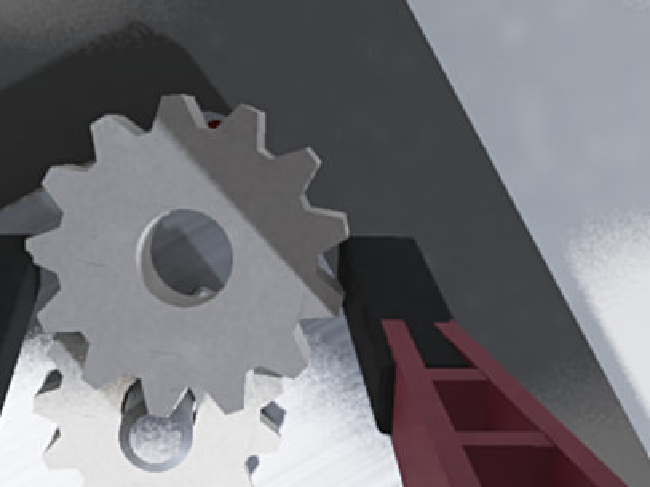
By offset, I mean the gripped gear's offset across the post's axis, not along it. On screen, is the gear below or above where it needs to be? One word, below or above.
above
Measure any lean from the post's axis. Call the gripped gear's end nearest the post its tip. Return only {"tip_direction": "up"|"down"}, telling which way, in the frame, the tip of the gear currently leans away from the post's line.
{"tip_direction": "up"}
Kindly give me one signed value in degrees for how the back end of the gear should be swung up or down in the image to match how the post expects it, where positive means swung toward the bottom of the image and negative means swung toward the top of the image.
-2°
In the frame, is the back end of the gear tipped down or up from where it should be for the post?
down
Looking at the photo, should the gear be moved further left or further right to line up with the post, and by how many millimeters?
Further left, 5 mm
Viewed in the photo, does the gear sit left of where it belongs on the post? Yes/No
No
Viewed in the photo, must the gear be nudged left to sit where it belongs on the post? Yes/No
Yes
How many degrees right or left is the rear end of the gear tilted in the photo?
8° left.
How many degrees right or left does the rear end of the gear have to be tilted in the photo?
8° right.
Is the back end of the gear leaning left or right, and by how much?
Left, 8°
